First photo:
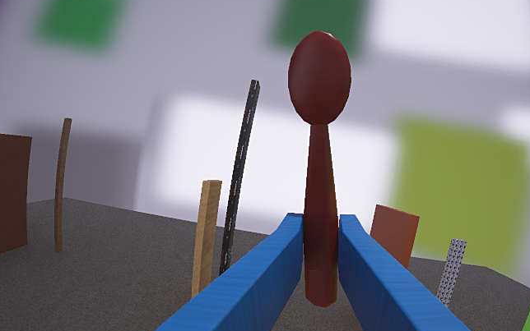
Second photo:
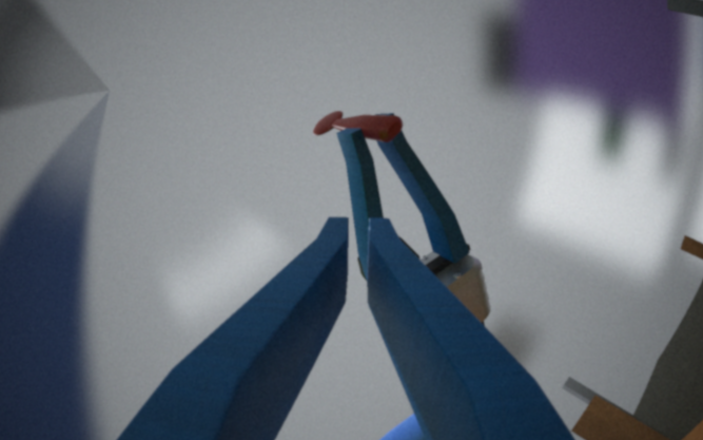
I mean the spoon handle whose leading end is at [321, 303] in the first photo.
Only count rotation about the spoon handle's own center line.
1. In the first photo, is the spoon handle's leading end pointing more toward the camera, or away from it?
Away

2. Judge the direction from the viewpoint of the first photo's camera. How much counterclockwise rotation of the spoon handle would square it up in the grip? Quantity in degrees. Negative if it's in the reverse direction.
20

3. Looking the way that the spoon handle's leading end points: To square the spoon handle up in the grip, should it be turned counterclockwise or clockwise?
Counterclockwise
